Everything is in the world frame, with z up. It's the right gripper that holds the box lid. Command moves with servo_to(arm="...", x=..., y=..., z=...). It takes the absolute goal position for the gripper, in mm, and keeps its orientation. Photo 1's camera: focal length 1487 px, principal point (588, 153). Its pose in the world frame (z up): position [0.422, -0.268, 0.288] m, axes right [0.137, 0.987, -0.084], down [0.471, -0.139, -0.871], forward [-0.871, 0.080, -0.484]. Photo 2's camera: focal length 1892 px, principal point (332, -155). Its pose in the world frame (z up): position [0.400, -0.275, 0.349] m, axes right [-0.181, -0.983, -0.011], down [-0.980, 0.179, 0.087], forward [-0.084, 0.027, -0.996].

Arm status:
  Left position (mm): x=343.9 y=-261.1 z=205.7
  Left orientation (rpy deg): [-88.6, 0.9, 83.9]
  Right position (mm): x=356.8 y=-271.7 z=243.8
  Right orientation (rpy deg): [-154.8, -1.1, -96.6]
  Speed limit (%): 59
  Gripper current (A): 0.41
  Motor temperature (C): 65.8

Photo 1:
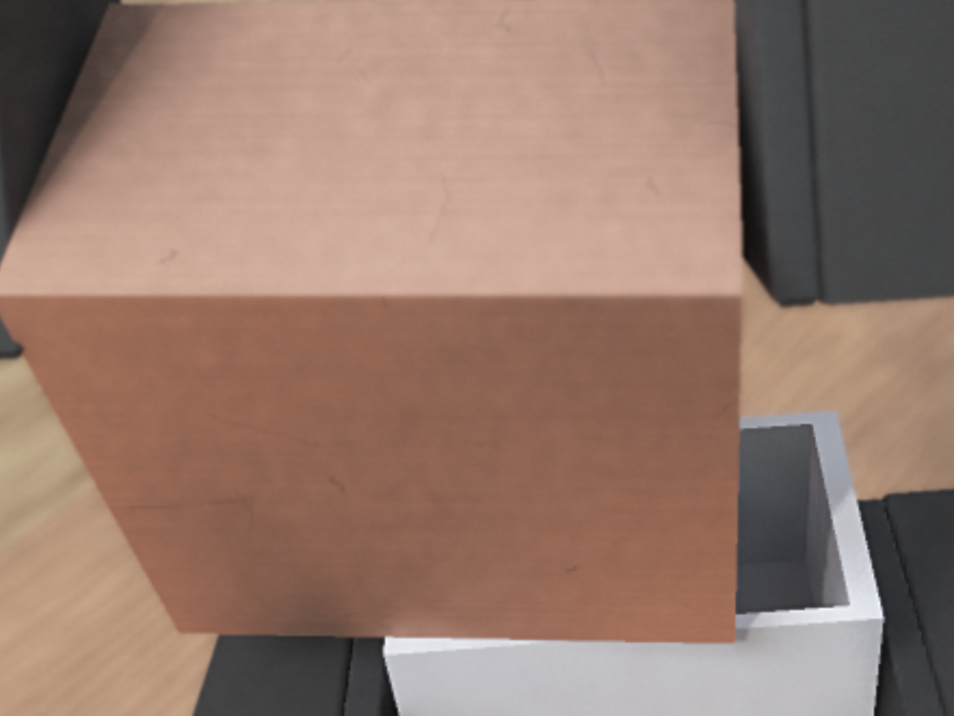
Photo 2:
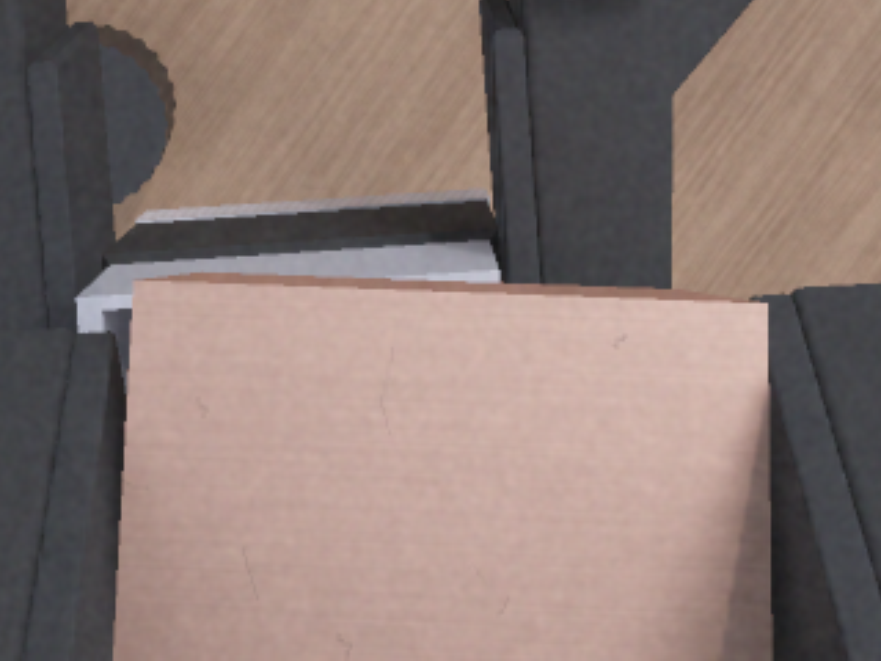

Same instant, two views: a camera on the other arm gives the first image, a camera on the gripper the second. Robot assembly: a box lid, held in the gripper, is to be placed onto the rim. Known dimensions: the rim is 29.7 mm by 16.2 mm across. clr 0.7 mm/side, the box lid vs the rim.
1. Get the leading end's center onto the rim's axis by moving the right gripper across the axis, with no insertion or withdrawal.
servo_to(arm="right", x=359.9, y=-262.3, z=243.3)
